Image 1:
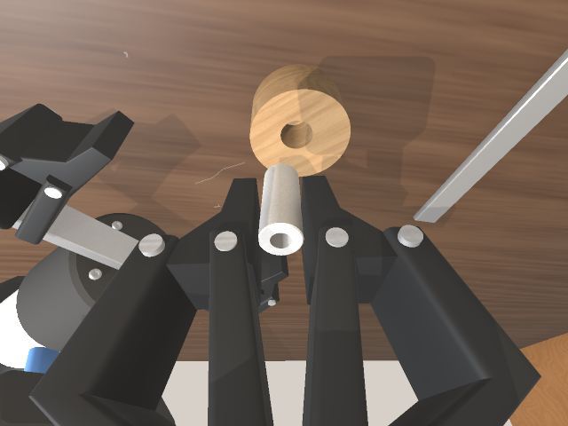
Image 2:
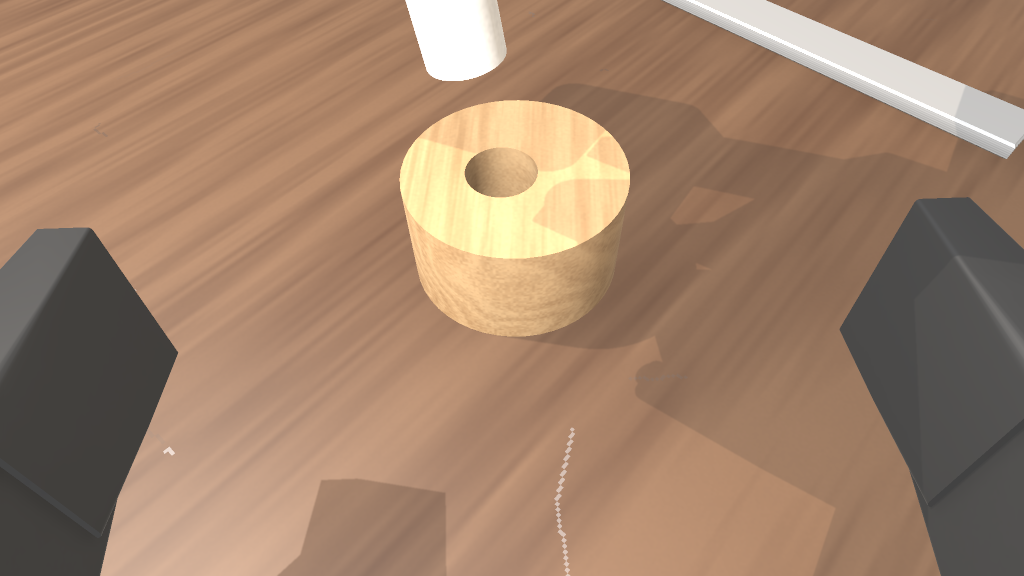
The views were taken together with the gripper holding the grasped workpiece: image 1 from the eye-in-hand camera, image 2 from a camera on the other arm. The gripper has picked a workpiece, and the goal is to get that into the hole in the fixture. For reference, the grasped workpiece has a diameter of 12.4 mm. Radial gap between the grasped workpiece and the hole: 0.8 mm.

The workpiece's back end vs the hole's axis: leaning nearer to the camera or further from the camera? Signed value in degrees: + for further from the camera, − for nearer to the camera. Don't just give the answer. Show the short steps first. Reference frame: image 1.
If it were straight, the workpiece would be seen about 42° from end-on
It's seen about 32° from end-on
Its back end leans 42 - 32 = 10° nearer to the camera, so its tip points further from the camera
=> -10

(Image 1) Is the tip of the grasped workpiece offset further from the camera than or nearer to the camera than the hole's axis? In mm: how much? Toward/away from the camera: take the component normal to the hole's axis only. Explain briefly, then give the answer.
Image 1: tip at (281, 178), hole at (296, 135)
Image 2: tip at (466, 57), hole at (501, 171)
Let g be the gap along the axis, d the offset away from image 1's camera, and s the offset to the right in image 1
s ≈ -7.3 mm
In image 1 it looks 14.2 mm out along the axis: 0.55 g + 0.84 d + 0.05 s = 14.2
In image 2 it looks 16.9 mm out along the axis: 0.74 g - 0.34 d + 0.58 s = 16.9
Solving: g = 28.1 mm, d = -1.0 mm
=> nearer, 1.0 mm
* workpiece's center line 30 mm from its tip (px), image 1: (280, 238)
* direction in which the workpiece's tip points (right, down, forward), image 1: [0.00, -0.62, 0.78]
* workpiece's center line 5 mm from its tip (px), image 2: (458, 26)
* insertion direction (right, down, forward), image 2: [0.02, 0.61, 0.79]
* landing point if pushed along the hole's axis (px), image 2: (477, 193)
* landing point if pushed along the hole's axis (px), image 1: (279, 134)
